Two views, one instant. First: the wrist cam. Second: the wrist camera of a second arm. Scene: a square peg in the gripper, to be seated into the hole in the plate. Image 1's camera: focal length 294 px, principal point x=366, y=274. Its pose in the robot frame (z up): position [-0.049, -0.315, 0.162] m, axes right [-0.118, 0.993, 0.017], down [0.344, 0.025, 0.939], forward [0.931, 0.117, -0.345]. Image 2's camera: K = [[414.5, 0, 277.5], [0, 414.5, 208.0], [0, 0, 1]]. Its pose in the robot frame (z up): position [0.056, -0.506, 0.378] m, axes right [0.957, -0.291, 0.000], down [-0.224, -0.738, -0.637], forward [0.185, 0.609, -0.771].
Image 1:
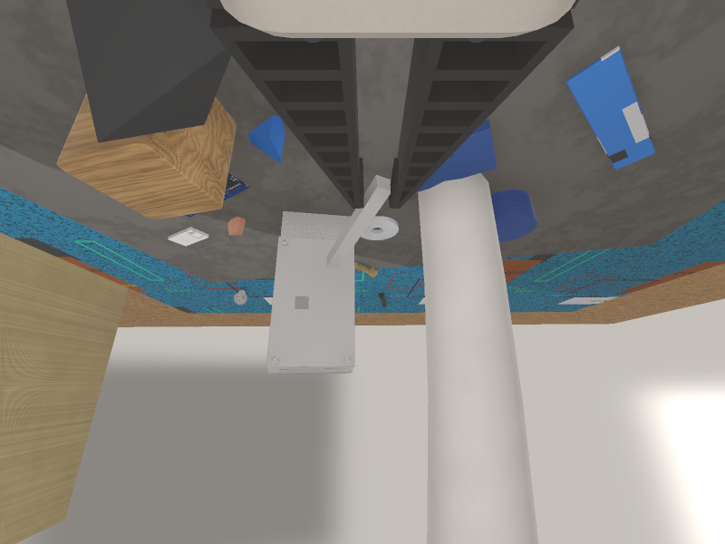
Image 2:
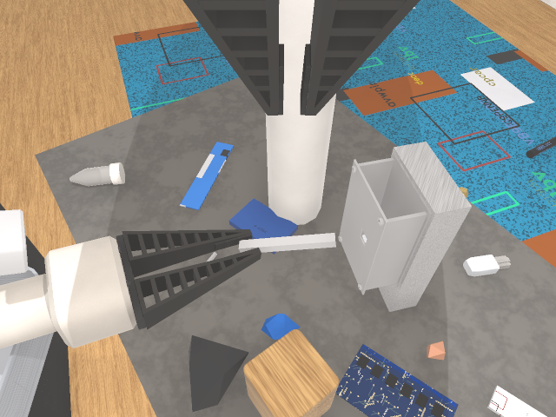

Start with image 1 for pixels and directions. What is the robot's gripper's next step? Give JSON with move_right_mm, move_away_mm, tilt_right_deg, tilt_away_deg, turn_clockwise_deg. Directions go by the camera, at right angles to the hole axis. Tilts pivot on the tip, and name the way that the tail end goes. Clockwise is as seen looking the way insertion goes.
{"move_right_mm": -22.1, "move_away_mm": -29.8, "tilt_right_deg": -15, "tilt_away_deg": -11, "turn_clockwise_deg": 0}
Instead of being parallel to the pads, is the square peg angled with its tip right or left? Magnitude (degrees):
25° left
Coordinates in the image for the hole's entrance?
x=301, y=302
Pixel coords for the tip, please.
x=332, y=262
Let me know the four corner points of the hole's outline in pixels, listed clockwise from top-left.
x=295, y=296, x=308, y=296, x=307, y=308, x=295, y=308
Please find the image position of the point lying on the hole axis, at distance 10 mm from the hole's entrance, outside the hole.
x=301, y=298
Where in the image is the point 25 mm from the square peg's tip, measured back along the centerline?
x=343, y=245
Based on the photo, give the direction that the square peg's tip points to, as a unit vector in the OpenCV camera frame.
[-0.42, 0.48, 0.77]
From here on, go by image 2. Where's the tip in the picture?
x=335, y=239
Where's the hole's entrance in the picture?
x=363, y=237
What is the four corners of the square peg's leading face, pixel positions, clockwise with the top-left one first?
x=334, y=232, x=335, y=238, x=336, y=247, x=335, y=241
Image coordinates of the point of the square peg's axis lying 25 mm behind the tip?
x=307, y=242
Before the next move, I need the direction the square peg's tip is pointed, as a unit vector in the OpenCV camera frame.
[0.98, -0.09, -0.16]
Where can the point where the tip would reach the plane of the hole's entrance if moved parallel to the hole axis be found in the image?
x=349, y=237
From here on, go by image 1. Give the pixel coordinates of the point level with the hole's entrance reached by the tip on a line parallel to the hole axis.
x=331, y=268
